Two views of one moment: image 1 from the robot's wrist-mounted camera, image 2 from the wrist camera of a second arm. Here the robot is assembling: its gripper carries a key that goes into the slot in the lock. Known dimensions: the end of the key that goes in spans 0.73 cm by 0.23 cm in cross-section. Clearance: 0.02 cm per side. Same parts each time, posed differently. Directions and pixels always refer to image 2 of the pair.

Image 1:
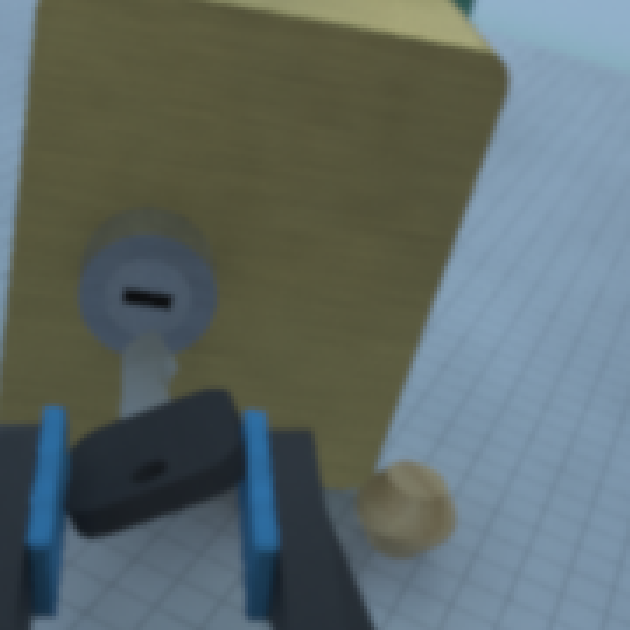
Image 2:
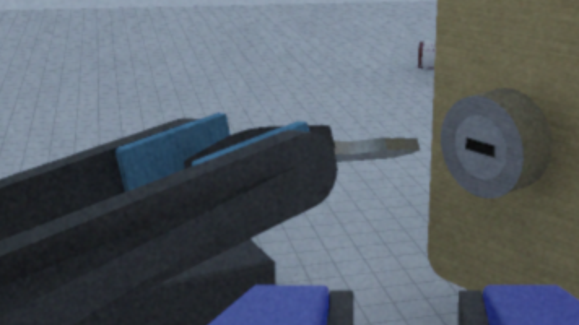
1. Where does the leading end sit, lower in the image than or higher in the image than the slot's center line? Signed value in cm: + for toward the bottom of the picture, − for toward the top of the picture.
-0.41

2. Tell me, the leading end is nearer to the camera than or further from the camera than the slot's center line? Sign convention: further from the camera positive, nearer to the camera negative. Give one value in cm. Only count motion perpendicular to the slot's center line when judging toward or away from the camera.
-0.20

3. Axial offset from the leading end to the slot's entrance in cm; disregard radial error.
2.01 cm

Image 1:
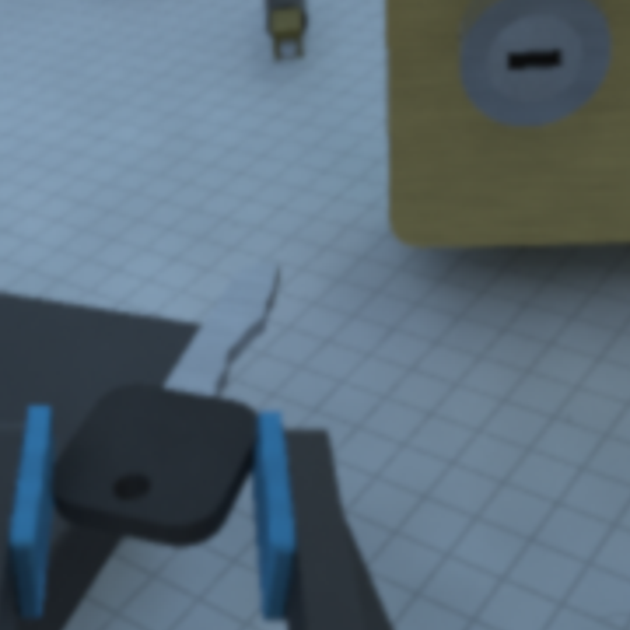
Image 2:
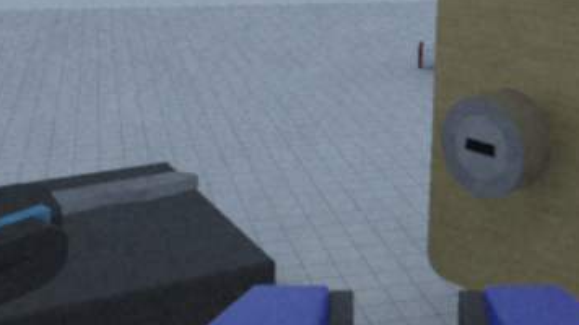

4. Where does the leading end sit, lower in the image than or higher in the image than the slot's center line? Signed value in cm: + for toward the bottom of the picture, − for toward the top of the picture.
-0.97

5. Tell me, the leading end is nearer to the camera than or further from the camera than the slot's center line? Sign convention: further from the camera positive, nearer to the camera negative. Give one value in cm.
+3.31

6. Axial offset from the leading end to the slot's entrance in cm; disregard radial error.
4.57 cm

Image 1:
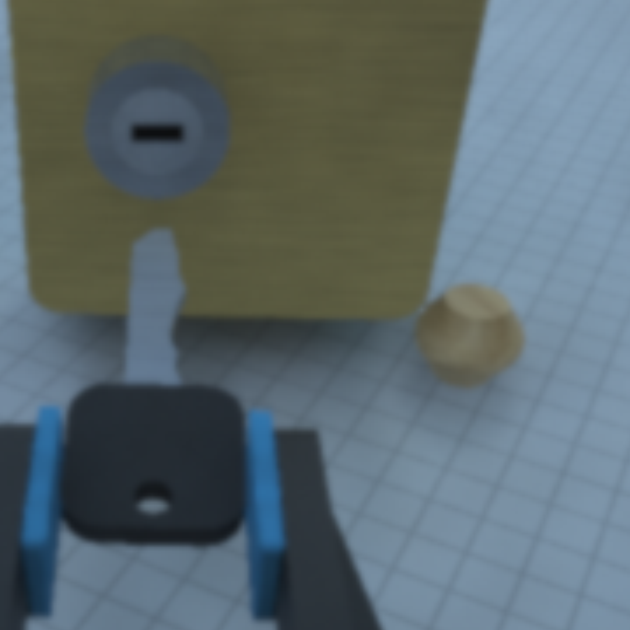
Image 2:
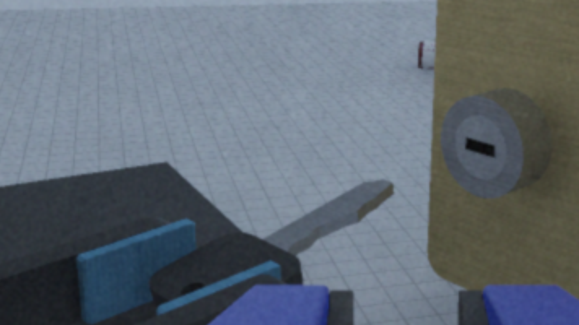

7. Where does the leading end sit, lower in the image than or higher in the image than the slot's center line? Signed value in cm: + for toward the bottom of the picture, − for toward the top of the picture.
+0.17

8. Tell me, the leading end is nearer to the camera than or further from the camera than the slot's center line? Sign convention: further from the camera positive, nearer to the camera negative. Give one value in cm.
-0.02

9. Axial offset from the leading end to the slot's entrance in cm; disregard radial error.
2.78 cm
